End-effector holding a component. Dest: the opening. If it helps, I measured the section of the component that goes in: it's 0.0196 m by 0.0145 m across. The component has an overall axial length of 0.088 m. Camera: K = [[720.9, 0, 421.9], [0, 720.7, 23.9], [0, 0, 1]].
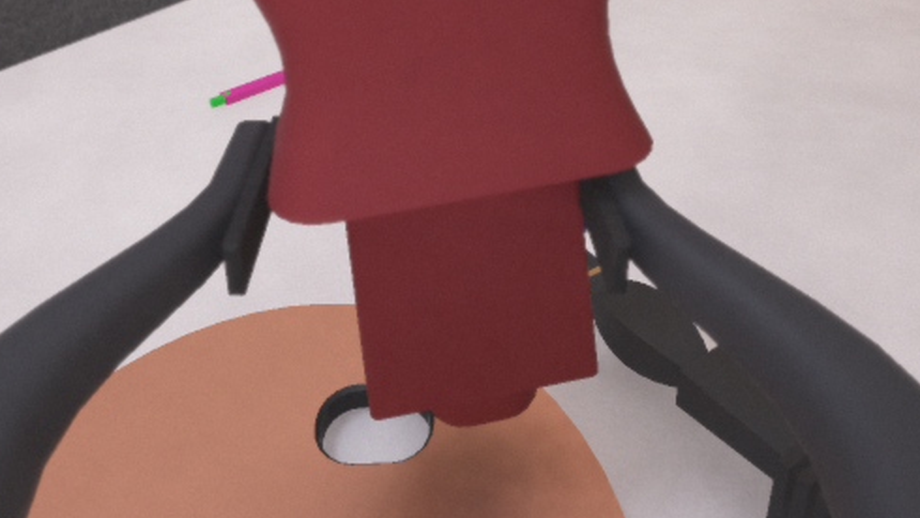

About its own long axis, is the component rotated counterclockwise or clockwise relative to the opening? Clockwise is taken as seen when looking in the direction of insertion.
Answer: Counterclockwise
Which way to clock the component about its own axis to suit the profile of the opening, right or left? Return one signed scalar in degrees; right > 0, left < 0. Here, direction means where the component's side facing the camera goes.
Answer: -8
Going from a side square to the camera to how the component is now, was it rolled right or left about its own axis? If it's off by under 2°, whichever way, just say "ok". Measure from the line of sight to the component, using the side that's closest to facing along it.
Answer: Right
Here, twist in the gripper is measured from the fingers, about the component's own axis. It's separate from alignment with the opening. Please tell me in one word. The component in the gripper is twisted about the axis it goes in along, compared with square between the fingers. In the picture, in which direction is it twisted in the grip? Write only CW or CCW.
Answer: CCW
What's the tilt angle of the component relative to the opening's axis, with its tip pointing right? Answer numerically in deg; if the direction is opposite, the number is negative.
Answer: 4
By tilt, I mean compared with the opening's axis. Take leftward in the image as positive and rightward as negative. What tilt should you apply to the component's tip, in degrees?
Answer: 4°
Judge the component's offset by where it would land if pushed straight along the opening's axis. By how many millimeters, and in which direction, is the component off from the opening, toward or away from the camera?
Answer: 3.4 mm toward the camera
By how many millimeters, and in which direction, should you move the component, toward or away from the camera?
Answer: 3.4 mm away from the camera
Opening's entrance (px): (374, 421)
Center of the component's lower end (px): (480, 388)
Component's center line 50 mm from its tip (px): (452, 140)
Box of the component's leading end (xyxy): [427, 353, 535, 427]
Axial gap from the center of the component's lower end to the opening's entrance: 9.7 mm
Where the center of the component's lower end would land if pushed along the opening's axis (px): (481, 428)
